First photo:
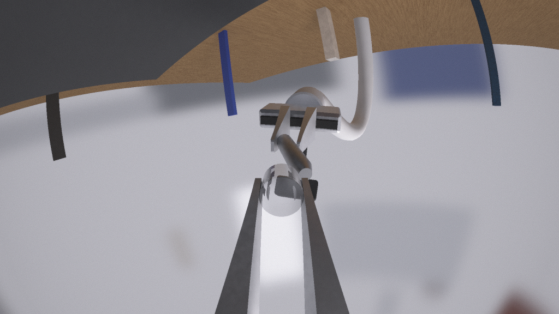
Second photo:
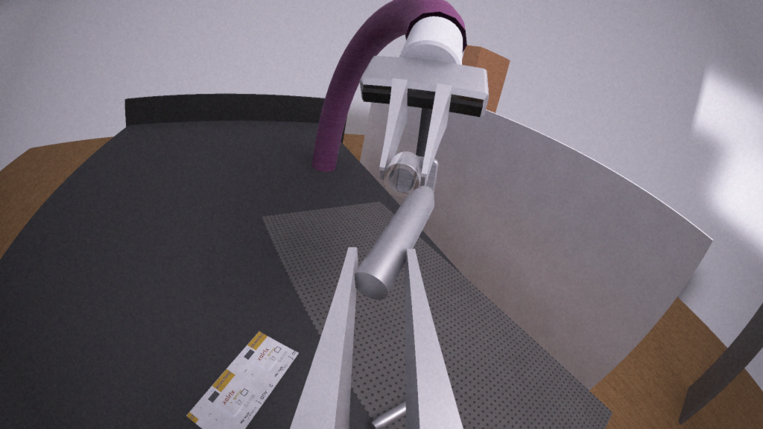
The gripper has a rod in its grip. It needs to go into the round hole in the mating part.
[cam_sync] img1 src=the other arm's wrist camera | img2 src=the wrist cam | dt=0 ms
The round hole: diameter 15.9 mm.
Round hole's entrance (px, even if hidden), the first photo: (281, 181)
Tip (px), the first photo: (305, 174)
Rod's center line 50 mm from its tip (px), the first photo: (288, 148)
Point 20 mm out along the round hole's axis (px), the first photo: (281, 171)
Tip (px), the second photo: (425, 193)
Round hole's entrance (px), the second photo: (401, 180)
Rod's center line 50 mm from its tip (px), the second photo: (390, 252)
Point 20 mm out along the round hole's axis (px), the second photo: (394, 194)
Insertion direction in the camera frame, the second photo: [0.23, -0.48, 0.85]
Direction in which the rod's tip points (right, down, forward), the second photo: [0.41, -0.56, 0.72]
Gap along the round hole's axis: 11.9 mm
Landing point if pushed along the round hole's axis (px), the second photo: (427, 185)
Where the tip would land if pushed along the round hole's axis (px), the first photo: (307, 180)

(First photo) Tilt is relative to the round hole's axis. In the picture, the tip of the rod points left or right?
right

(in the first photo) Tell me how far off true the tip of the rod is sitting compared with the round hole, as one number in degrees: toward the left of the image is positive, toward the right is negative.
-9°

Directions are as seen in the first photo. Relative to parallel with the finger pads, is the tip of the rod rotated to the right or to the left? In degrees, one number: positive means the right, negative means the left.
23

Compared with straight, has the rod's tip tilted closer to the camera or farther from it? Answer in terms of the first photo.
Farther from the camera.

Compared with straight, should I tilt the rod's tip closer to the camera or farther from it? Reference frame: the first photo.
Closer to the camera.

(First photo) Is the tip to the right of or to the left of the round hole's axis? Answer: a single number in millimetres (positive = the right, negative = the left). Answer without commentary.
15.7
